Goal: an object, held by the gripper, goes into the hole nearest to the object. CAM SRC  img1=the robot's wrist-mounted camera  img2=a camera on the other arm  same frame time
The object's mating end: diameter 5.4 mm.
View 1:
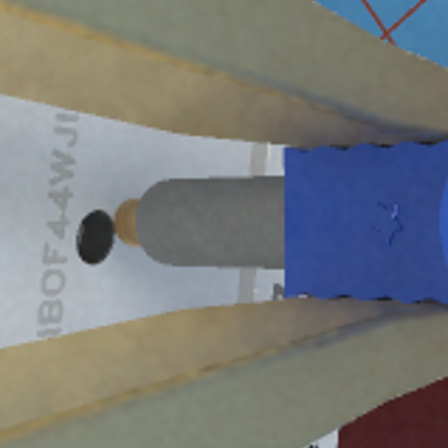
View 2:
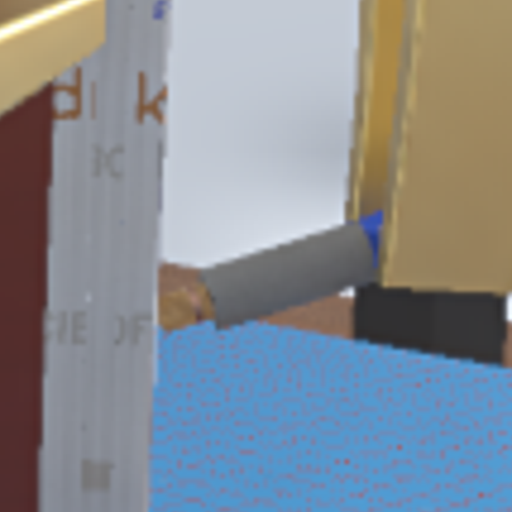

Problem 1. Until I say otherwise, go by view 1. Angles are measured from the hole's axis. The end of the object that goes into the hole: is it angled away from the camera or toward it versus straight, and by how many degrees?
Away from the camera, 19°

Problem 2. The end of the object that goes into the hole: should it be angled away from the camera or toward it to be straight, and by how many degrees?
Toward the camera, 19°

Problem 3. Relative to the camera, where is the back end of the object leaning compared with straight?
Toward the camera

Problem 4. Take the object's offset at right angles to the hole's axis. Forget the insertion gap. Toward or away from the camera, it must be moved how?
Toward the camera

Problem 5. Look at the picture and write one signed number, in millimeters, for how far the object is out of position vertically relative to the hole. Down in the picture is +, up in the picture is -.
-2 mm

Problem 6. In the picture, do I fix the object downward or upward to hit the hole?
Fix it downward in the picture.

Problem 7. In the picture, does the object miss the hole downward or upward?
It misses upward in the picture.

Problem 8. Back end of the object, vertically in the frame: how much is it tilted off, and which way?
5°, up

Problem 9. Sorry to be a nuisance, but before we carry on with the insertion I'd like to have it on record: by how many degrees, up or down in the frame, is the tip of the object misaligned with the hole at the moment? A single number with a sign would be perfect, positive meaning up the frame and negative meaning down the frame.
-5°

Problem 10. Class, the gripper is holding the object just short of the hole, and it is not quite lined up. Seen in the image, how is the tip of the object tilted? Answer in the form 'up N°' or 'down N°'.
down 5°
